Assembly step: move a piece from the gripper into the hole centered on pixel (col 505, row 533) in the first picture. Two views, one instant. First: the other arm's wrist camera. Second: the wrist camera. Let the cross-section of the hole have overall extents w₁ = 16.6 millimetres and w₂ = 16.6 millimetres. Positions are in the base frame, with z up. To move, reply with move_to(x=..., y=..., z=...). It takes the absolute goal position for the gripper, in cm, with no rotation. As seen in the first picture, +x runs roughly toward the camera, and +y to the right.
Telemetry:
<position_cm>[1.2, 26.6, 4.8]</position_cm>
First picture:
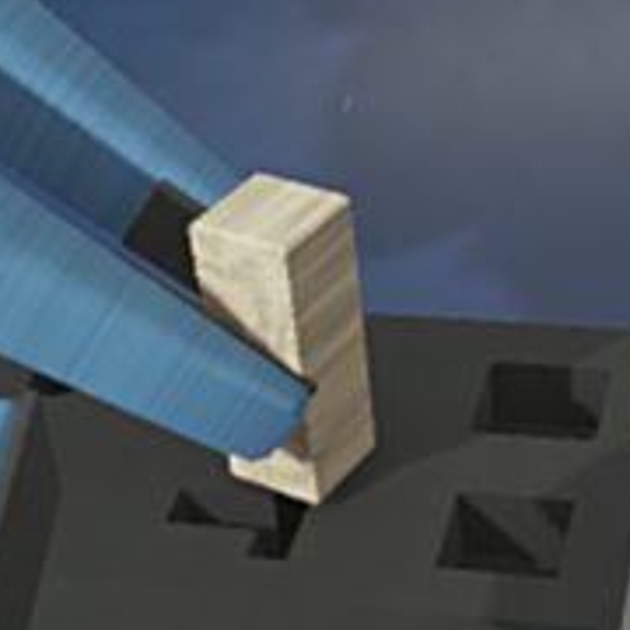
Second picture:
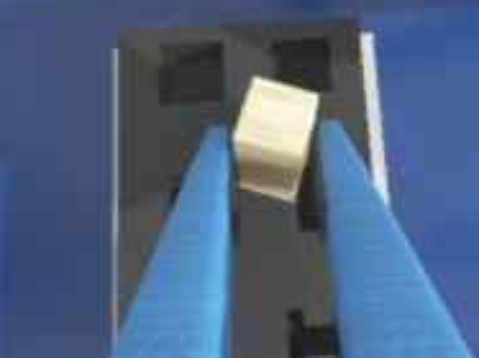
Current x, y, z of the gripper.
[1.2, 26.6, 4.8]
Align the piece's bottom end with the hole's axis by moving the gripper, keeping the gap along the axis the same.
move_to(x=2.6, y=29.5, z=4.8)
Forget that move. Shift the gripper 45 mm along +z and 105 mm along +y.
move_to(x=1.2, y=37.1, z=9.3)
